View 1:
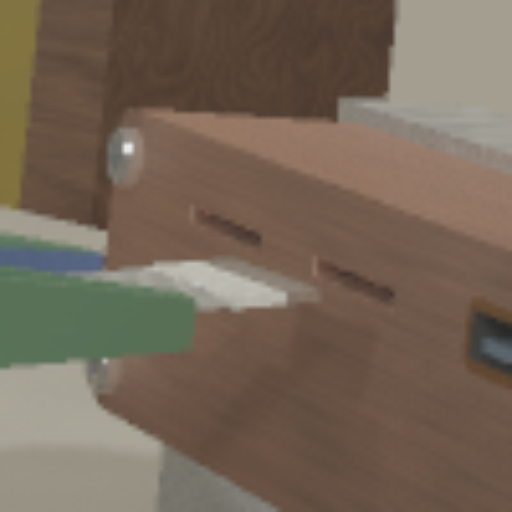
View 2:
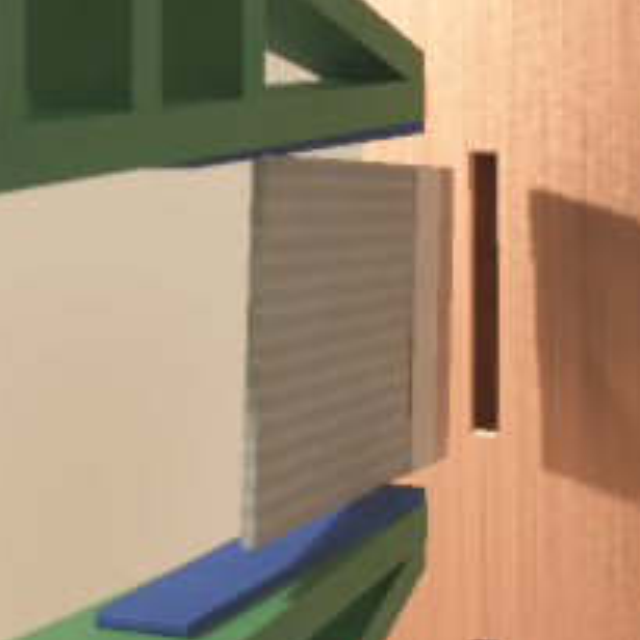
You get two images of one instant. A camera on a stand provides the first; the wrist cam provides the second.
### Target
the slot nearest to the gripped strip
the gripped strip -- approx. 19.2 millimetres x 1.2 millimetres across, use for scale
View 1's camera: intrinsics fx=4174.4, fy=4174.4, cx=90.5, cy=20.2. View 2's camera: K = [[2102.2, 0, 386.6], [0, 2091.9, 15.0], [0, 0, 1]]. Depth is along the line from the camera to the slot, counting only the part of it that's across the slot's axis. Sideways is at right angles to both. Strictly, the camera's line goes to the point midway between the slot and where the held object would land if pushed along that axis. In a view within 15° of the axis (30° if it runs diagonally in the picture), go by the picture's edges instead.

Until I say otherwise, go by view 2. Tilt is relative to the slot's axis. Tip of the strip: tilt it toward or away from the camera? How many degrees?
Toward, 8°
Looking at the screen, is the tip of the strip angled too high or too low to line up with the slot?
Too low
